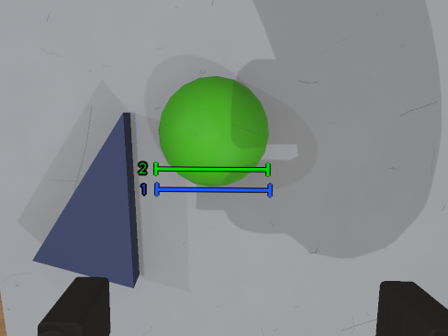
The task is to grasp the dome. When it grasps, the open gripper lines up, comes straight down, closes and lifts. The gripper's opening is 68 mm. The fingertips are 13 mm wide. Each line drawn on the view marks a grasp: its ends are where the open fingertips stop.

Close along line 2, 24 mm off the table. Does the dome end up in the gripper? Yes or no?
No
